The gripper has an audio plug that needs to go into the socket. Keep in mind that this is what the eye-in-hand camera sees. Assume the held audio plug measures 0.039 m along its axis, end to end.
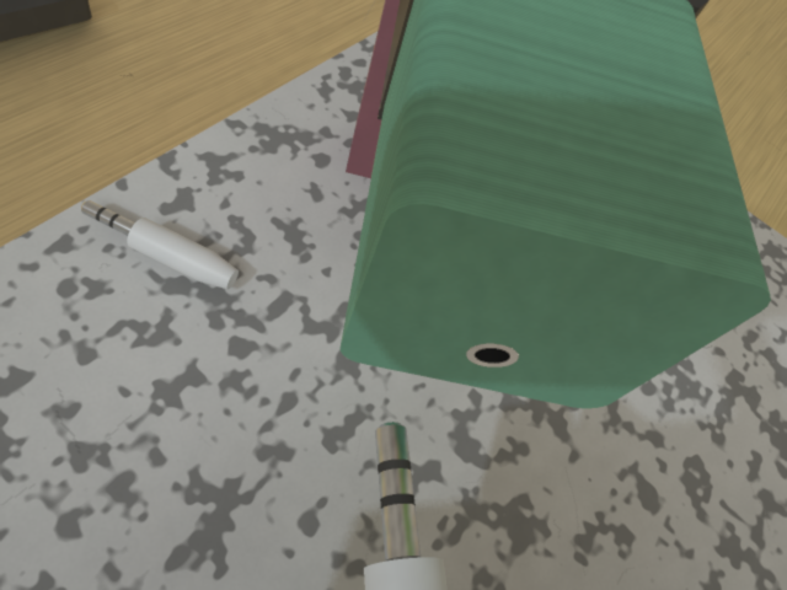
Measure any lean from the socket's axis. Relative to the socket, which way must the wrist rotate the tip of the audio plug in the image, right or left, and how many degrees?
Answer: Right, 12 degrees
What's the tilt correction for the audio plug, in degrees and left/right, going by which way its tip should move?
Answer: 12° right
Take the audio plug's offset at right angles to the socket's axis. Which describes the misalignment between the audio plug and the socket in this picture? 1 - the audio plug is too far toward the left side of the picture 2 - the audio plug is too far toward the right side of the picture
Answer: 1
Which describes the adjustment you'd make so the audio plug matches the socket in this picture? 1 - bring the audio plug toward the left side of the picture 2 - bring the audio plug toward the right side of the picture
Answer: 2
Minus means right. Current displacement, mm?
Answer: 10.8 mm
